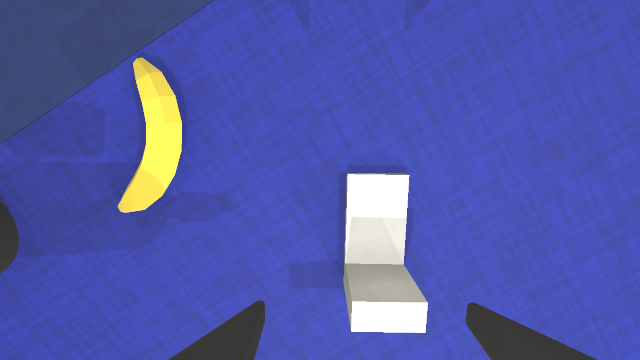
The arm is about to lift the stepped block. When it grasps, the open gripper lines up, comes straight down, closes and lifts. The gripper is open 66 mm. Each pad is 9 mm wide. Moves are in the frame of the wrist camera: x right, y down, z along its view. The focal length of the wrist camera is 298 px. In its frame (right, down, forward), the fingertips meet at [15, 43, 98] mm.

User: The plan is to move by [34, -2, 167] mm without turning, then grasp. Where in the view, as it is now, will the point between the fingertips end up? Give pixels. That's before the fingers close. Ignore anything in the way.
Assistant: [375, 227]

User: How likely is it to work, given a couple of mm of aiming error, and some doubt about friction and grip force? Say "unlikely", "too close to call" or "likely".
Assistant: too close to call
